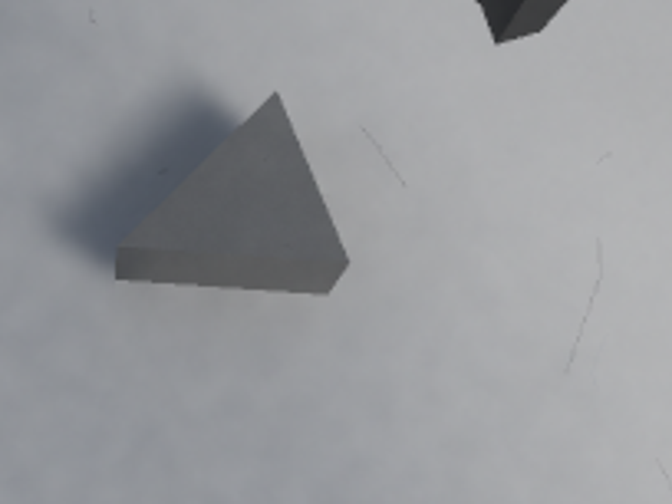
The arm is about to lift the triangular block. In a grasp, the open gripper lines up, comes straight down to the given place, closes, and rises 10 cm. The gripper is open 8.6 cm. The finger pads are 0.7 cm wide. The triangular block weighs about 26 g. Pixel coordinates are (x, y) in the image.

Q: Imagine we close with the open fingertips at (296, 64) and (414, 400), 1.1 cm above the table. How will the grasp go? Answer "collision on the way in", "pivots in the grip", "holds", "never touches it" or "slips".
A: never touches it
